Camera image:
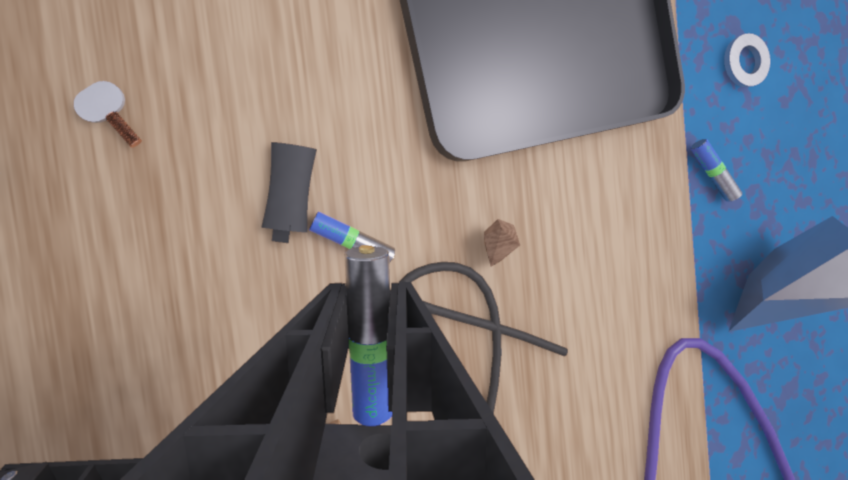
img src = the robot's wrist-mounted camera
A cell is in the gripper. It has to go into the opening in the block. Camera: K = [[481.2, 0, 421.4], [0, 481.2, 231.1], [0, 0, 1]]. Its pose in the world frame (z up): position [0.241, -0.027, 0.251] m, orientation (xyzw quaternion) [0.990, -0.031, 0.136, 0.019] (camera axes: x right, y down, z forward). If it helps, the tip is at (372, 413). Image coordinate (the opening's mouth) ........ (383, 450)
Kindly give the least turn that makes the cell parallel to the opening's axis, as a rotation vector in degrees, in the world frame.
[3, 2, -7]

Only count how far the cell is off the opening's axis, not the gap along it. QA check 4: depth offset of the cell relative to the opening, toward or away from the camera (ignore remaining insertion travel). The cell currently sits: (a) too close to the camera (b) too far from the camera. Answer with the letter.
b

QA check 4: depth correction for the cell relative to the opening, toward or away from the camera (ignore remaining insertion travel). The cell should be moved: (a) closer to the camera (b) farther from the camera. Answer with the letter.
a

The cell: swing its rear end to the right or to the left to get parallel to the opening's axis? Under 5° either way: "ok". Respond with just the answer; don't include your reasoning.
Right

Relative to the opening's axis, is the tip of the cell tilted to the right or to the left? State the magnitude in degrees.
7° right

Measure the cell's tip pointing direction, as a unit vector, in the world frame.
[0.01, -0.97, -0.24]

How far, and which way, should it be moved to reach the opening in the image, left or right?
3.8 mm right

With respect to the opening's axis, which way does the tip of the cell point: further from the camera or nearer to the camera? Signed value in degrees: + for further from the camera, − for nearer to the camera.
-1

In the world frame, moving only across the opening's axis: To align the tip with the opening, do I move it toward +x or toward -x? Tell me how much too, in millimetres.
1.1 mm +x

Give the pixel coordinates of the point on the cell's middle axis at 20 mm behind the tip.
(370, 344)

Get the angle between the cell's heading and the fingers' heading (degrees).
90

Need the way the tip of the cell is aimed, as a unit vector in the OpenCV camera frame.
[0.00, 0.96, 0.28]

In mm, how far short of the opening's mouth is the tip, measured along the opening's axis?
3.2 mm

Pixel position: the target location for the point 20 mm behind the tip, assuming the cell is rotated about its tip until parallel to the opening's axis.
(380, 345)

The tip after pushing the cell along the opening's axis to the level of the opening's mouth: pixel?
(371, 423)
